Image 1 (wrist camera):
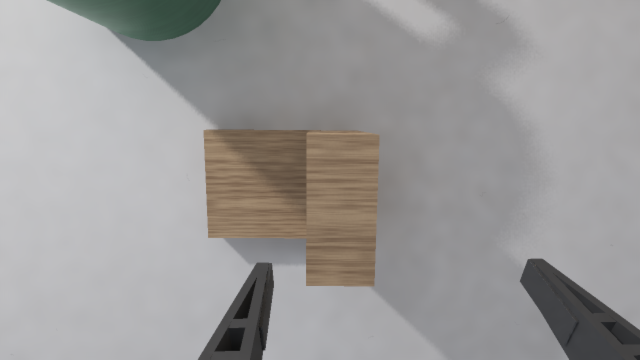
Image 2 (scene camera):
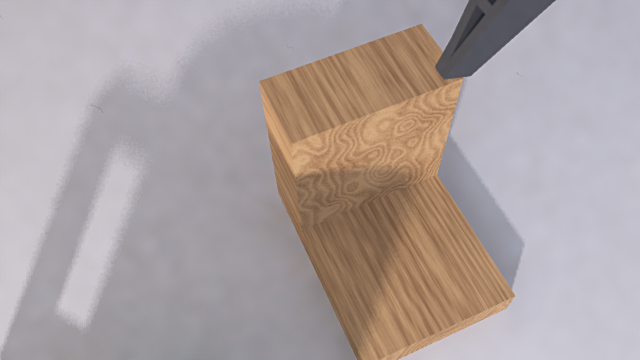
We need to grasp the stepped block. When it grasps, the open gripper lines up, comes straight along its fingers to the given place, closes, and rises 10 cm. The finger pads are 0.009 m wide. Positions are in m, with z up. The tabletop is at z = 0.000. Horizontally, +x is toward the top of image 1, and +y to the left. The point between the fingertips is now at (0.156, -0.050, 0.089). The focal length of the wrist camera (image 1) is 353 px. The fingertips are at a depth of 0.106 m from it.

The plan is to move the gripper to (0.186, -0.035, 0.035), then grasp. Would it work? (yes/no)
yes
